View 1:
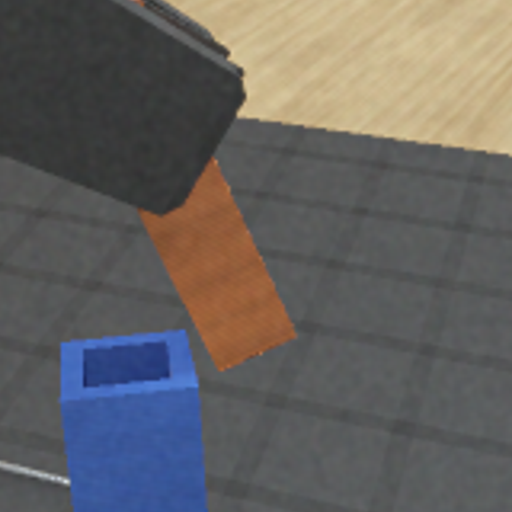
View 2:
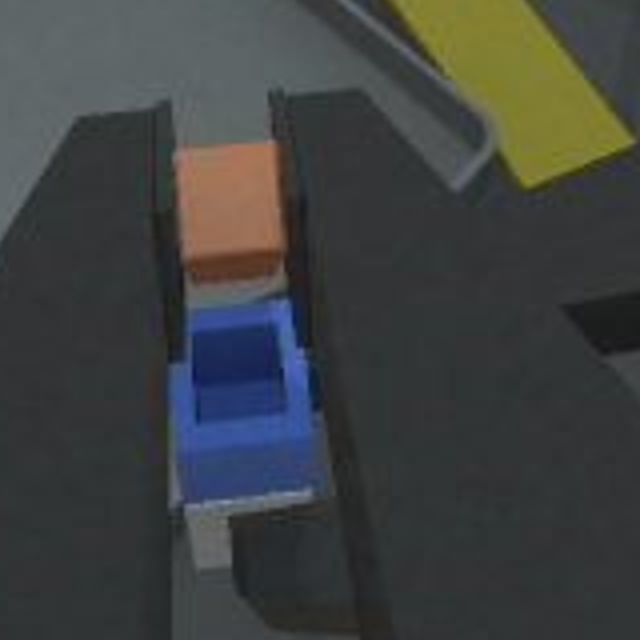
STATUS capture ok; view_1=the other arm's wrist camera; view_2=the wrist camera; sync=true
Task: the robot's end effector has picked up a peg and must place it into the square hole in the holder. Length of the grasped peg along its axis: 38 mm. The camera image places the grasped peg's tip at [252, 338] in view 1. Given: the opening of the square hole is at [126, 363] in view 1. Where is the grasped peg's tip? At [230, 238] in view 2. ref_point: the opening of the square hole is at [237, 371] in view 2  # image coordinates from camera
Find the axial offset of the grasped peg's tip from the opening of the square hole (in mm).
1.6 mm
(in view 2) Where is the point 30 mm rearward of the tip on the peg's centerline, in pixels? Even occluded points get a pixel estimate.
[229, 209]
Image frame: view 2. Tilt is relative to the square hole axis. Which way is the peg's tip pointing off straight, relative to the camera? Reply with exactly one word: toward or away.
away
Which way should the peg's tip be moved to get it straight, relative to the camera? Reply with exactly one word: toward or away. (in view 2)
toward
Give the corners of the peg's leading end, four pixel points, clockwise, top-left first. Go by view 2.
[186, 200], [266, 191], [275, 276], [192, 286]
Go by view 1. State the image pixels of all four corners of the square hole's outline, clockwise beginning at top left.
[82, 349], [166, 340], [173, 378], [83, 388]
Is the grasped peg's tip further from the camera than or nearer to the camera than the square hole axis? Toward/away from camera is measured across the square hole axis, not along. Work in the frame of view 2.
further
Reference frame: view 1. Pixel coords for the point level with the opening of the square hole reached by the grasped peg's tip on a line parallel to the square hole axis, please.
[252, 351]
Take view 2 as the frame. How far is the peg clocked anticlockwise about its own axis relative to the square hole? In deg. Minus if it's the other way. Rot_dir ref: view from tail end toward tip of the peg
0
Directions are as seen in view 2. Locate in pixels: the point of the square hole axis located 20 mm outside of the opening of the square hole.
[230, 289]
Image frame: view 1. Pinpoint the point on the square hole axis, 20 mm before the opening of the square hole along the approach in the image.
[108, 184]
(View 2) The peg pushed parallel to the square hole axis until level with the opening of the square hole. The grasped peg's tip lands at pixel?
[230, 244]
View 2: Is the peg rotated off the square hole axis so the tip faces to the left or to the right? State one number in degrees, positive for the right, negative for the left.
0
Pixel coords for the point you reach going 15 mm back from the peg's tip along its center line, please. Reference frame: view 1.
[194, 219]
